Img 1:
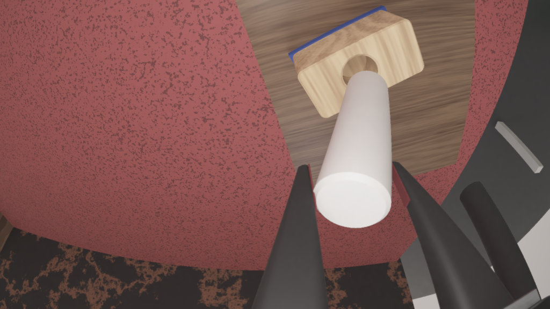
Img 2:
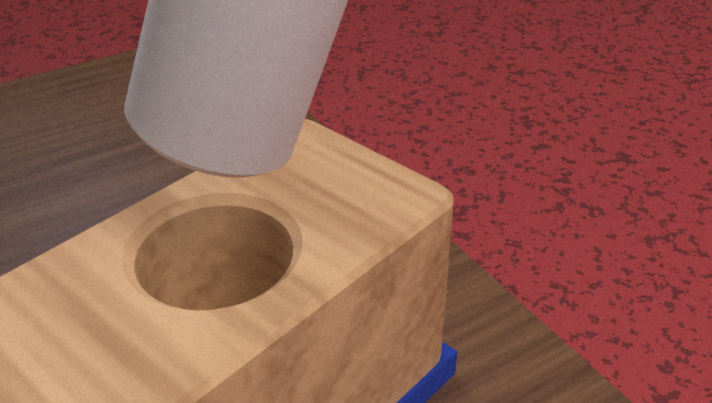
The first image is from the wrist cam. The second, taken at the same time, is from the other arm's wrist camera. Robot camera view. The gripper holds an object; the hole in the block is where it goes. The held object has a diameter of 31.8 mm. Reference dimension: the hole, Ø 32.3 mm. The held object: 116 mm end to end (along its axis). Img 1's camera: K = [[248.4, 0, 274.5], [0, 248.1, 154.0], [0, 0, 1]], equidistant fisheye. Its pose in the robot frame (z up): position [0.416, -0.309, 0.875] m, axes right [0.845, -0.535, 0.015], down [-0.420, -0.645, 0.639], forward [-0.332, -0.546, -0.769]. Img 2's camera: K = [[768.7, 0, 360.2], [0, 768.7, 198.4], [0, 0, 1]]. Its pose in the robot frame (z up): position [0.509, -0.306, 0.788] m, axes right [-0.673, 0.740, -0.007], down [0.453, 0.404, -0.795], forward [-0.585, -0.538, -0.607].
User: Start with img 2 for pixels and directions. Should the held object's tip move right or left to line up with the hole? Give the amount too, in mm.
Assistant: 2 mm left
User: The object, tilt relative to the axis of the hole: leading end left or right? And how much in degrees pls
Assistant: 22 degrees left
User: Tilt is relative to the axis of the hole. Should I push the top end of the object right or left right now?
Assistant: Left
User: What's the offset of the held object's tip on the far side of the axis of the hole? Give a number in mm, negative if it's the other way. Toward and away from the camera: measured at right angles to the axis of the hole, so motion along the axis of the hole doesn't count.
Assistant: 3
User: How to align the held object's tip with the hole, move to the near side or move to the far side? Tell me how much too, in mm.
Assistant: 3 mm to the near side
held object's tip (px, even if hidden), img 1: [367, 89]
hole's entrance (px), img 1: [361, 74]
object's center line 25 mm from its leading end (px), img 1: [366, 103]
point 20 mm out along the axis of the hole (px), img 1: [369, 83]
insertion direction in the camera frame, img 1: [-0.02, -0.64, 0.77]
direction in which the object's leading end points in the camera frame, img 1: [0.35, -0.60, 0.72]
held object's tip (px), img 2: [208, 134]
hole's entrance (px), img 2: [213, 246]
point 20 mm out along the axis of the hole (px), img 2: [200, 165]
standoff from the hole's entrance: 25 mm
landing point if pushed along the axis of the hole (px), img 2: [223, 234]
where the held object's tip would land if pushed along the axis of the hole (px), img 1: [358, 77]
